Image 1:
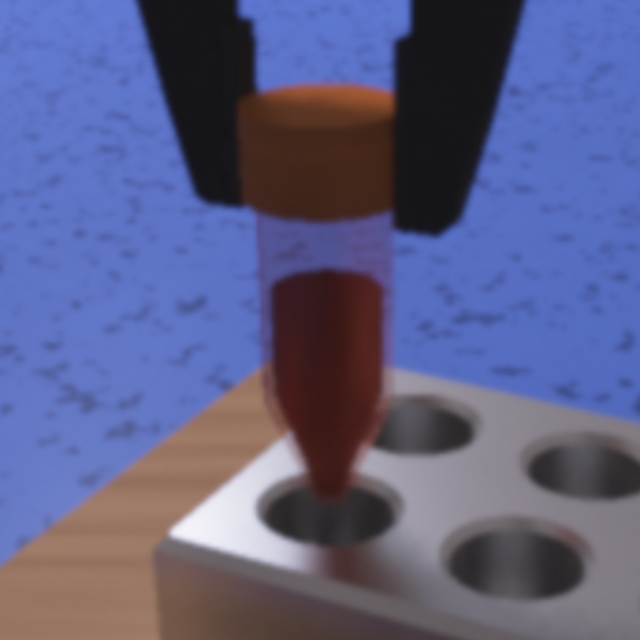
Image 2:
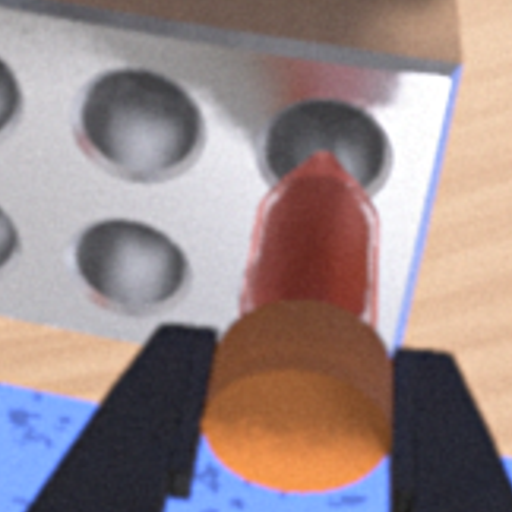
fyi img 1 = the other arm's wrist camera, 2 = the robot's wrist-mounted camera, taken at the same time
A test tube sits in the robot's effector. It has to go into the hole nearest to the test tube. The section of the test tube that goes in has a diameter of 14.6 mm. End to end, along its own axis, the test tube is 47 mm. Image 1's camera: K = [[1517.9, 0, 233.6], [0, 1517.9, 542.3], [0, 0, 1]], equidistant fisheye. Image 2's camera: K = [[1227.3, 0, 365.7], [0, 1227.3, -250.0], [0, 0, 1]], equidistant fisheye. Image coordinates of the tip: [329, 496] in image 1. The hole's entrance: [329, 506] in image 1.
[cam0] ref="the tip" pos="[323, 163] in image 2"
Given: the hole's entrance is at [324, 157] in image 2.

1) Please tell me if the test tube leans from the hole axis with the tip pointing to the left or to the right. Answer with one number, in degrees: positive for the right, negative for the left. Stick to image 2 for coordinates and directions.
-0.1
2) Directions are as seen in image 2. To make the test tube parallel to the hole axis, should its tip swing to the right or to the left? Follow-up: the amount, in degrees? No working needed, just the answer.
Right, 0.1°
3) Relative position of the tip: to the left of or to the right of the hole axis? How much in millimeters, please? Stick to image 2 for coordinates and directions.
0.0 mm
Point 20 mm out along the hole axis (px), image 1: [327, 351]
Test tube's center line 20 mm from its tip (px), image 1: [327, 340]
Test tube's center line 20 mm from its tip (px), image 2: [313, 261]
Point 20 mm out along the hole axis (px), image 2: [314, 254]
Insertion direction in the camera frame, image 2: [0.03, -0.26, 0.97]
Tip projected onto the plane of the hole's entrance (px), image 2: [324, 157]
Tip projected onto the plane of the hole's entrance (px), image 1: [330, 506]
